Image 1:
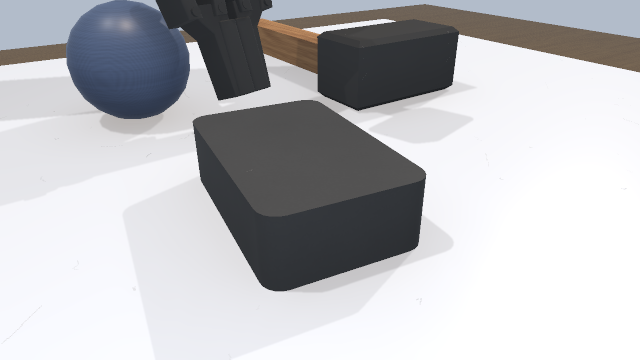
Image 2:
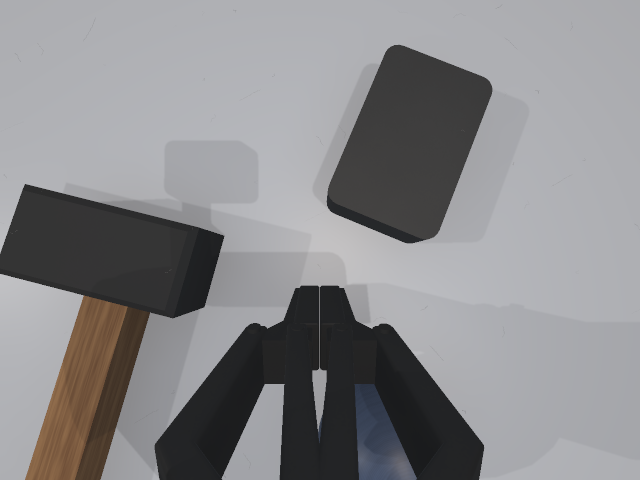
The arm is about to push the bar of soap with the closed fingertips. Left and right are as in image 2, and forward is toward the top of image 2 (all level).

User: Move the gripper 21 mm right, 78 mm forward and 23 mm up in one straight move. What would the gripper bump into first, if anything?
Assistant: Nothing
